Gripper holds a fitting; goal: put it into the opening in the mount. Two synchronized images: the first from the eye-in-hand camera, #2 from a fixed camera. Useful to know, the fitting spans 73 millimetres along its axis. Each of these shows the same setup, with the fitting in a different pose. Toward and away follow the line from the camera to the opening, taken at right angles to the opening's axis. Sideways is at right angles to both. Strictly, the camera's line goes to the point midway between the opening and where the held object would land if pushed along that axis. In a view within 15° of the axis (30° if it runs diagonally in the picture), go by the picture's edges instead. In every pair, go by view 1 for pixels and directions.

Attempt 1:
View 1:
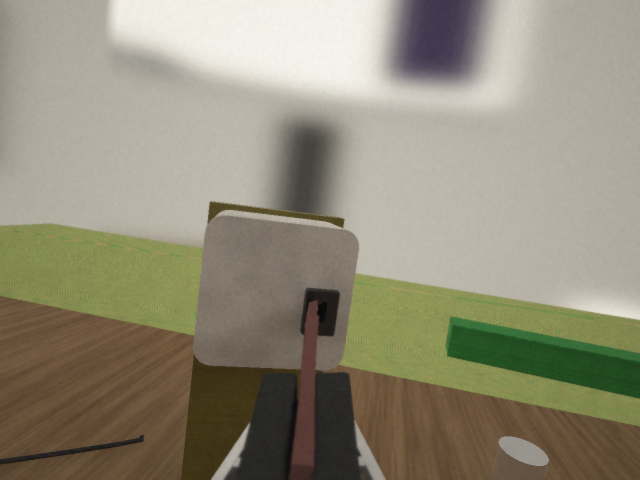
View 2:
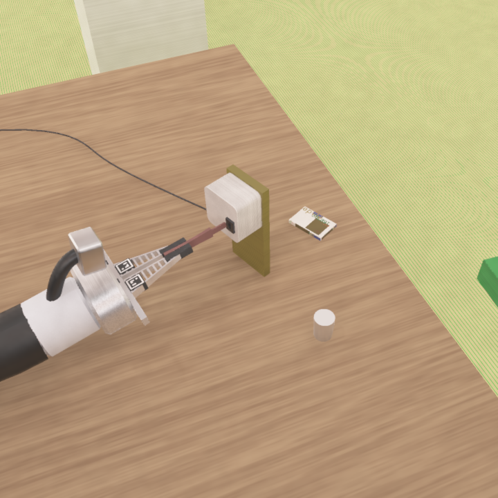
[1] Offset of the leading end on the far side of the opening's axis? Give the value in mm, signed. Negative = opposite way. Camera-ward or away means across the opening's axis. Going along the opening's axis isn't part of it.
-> -4
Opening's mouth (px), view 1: [320, 313]
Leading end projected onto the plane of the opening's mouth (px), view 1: [311, 307]

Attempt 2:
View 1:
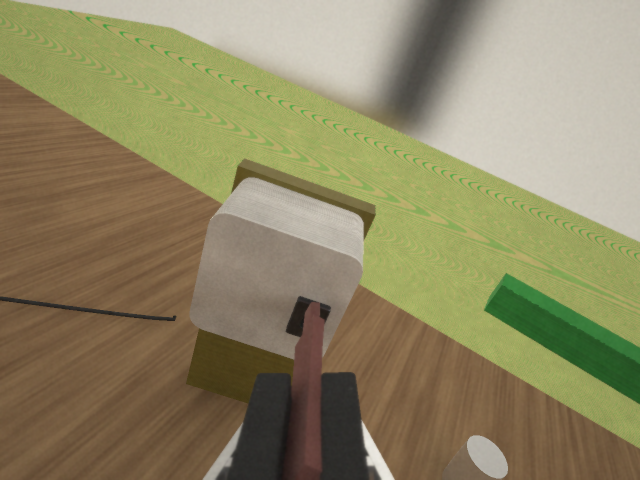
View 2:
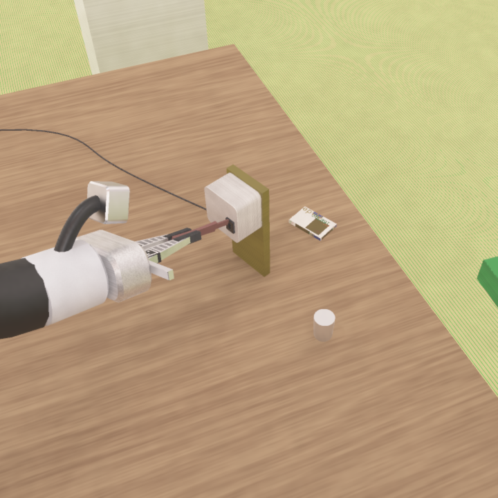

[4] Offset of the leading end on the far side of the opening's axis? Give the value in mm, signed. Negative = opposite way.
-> -7
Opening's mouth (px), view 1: [307, 322]
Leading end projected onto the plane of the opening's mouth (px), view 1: [312, 306]

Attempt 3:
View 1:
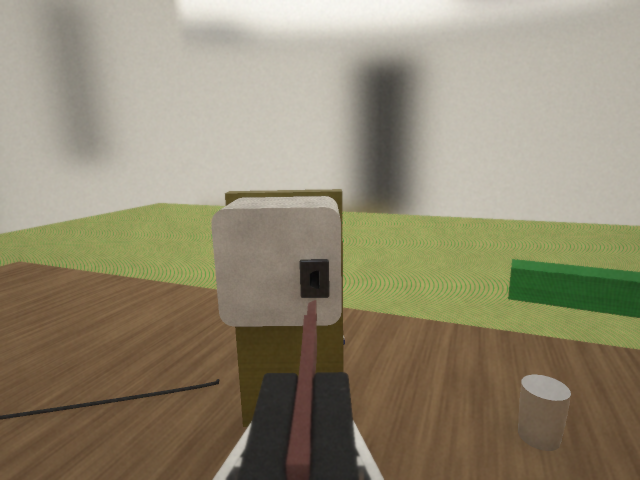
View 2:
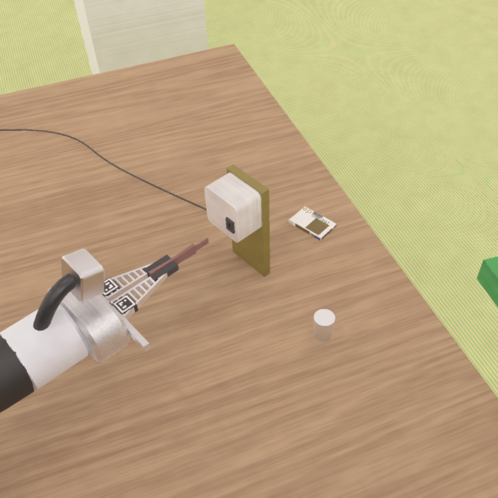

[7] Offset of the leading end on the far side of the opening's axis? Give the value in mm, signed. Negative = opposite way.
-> 0
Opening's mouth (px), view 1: [314, 279]
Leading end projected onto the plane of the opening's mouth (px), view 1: [314, 279]

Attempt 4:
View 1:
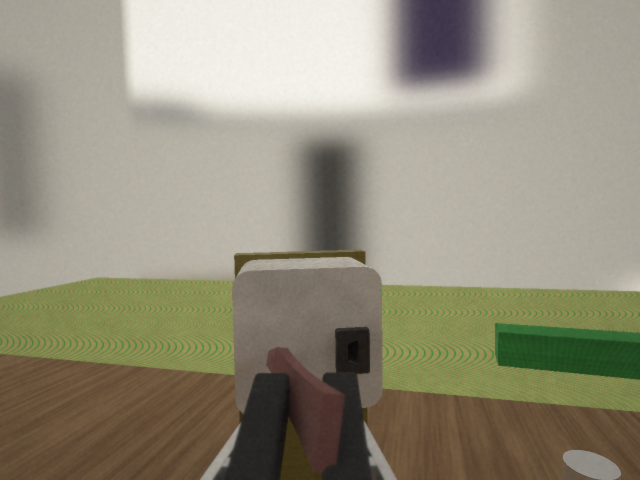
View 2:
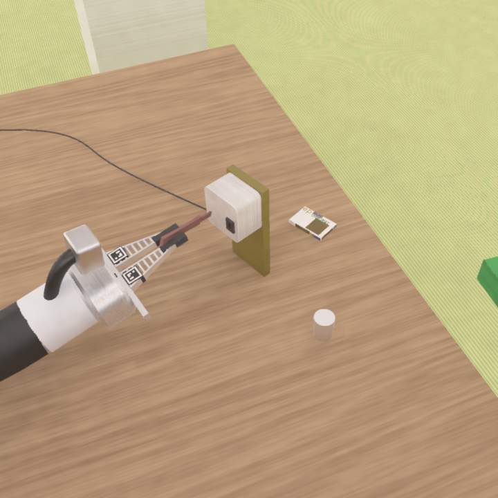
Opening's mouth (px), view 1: [353, 352]
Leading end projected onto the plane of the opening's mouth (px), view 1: [271, 356]

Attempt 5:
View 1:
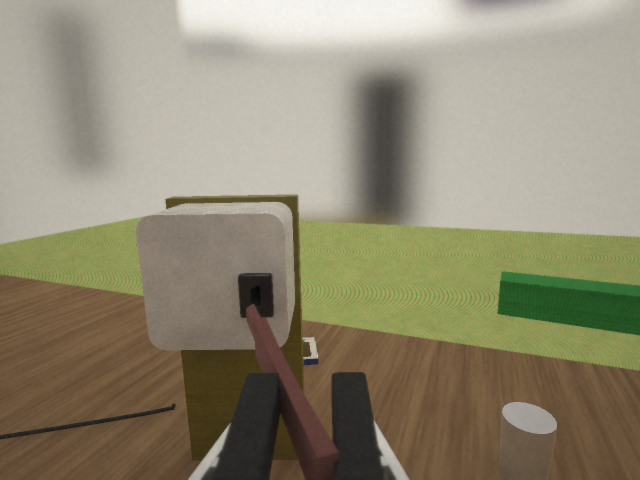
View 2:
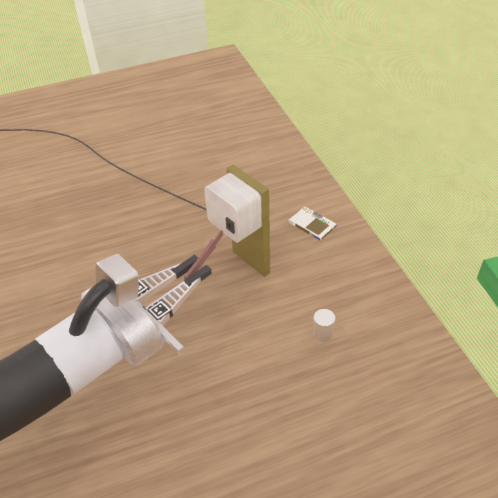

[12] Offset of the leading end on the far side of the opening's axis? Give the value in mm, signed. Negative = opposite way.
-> +2
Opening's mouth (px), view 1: [255, 296]
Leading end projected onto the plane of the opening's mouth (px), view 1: [255, 302]

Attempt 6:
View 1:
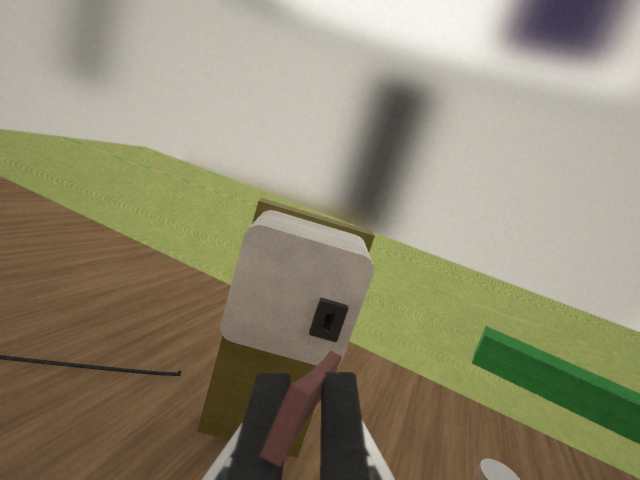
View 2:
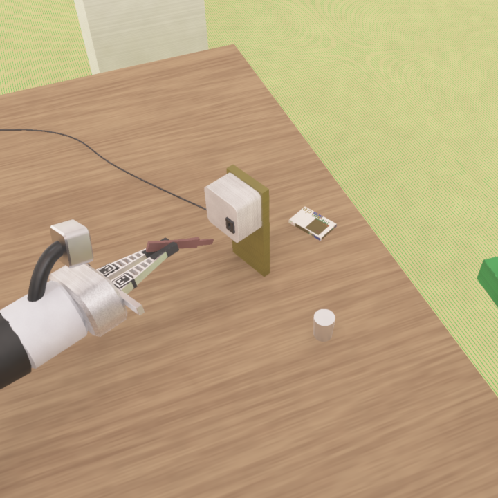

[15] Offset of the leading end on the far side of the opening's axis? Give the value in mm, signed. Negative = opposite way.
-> +3
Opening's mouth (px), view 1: [328, 321]
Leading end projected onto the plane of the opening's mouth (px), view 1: [332, 329]
